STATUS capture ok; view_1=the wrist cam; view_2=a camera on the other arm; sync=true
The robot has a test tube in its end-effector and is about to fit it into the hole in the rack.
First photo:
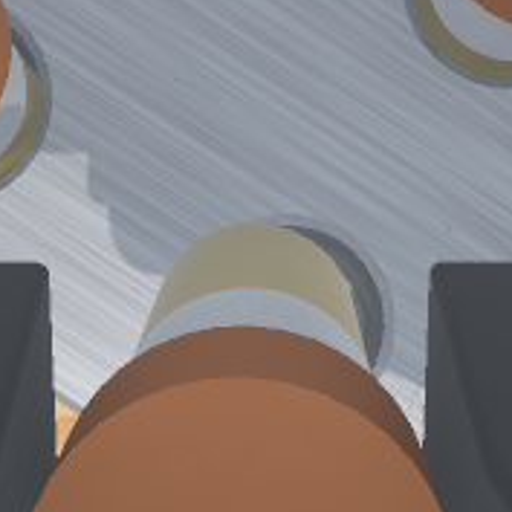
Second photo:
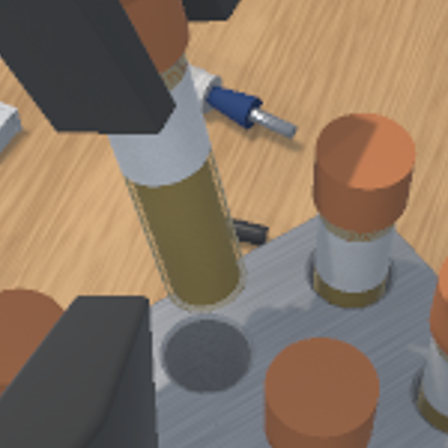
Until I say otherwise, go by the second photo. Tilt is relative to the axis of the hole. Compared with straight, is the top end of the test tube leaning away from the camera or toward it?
Away
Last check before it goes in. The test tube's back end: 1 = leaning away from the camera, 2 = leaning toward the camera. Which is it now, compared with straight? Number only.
1
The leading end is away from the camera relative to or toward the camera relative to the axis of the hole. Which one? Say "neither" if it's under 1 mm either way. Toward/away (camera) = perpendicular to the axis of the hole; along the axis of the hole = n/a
away
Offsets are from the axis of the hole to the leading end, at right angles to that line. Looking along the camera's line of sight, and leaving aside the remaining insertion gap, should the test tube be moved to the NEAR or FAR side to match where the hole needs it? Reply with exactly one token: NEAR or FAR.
NEAR
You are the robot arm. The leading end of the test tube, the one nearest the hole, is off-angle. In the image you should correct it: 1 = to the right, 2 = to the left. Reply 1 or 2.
2
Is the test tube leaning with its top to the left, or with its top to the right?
Top to the left
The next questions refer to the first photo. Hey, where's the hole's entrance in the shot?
x=285, y=323
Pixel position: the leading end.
x=254, y=321
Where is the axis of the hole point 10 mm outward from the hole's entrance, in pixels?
x=287, y=320
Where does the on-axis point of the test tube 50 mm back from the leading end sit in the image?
x=246, y=448
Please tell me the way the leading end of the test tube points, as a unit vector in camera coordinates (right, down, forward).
[0.02, -0.20, 0.98]
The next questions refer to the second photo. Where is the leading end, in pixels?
x=207, y=283
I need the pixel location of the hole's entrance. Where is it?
x=207, y=353
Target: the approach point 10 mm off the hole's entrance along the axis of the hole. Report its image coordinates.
x=205, y=330
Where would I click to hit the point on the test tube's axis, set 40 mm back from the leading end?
x=164, y=151
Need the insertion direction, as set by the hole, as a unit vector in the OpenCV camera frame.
[-0.04, 0.52, 0.85]
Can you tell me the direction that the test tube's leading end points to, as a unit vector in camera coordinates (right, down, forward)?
[0.14, 0.58, 0.80]
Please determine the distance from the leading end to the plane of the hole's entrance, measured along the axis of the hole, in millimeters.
24 mm
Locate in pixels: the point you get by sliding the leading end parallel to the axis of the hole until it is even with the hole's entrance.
x=210, y=341
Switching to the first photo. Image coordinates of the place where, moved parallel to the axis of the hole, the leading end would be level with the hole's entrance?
x=254, y=328
